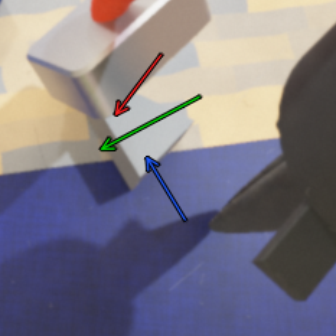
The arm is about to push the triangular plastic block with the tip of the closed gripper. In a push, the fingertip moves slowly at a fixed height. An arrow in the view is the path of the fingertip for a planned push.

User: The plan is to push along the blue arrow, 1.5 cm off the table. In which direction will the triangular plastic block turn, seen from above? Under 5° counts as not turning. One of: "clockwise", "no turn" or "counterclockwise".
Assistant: no turn
